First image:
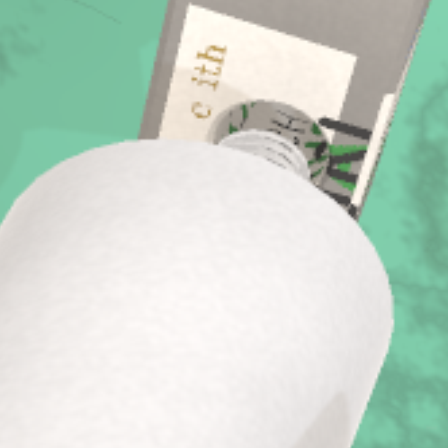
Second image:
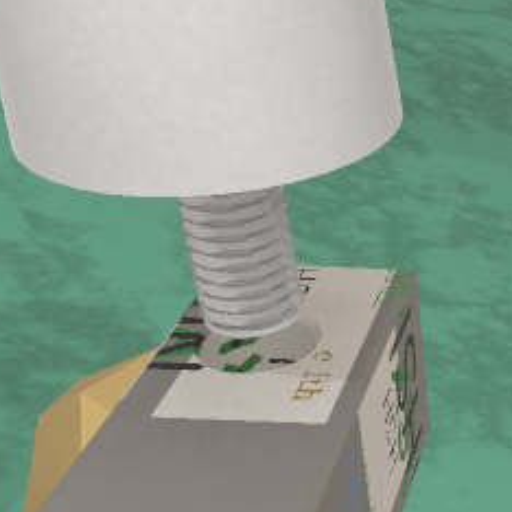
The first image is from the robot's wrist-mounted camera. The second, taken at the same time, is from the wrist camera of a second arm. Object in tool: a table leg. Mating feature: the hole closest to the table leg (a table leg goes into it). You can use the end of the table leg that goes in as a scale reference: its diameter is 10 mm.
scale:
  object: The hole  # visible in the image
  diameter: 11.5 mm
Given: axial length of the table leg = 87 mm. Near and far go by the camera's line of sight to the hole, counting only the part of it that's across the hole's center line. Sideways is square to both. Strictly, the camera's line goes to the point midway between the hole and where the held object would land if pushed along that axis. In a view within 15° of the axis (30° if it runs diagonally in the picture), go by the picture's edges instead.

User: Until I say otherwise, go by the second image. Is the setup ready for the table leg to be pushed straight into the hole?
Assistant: Yes. It's lined up and straight, so guide it straight in.
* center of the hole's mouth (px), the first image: x=270, y=152
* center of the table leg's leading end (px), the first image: x=261, y=168
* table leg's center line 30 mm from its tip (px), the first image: x=165, y=367
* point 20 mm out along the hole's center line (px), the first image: x=210, y=271
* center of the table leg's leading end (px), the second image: x=254, y=315
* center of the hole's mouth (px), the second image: x=257, y=339
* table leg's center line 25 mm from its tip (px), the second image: x=209, y=81
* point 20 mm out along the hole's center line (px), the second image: x=226, y=161
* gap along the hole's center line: 3 mm
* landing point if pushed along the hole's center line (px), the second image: x=258, y=339
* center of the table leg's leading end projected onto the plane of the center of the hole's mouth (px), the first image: x=269, y=152
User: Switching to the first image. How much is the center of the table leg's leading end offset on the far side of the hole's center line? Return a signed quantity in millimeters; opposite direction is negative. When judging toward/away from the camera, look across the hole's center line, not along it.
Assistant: 0
